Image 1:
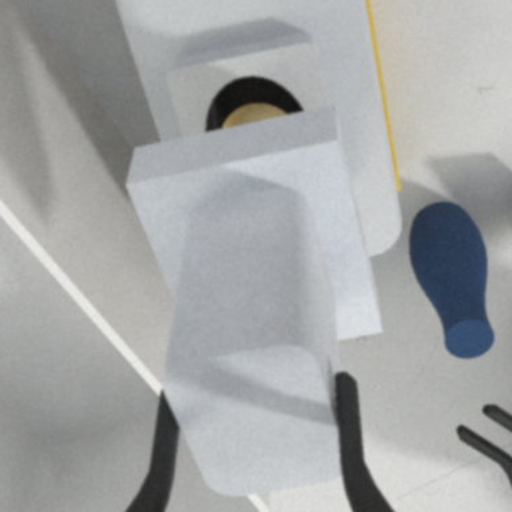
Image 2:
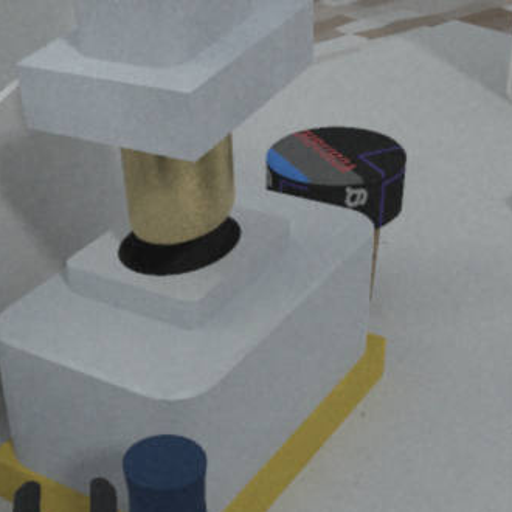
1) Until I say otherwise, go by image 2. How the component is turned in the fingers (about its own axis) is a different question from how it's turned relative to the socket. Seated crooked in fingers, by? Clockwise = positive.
-9.6°

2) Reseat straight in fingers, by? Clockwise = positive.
+9.6°

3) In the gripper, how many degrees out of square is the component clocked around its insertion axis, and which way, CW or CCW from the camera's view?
9.6° CCW

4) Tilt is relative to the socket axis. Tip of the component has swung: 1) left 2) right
2

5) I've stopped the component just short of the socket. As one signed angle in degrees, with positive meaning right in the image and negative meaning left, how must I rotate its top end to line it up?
2.2°

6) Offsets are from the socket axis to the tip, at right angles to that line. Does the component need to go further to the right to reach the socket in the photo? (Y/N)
N

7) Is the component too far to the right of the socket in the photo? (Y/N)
Y

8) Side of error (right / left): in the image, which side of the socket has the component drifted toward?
Right

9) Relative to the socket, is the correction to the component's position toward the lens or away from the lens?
Away from the lens

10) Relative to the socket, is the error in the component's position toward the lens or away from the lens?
Toward the lens

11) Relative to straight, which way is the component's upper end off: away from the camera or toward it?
Its upper end is off toward the camera.
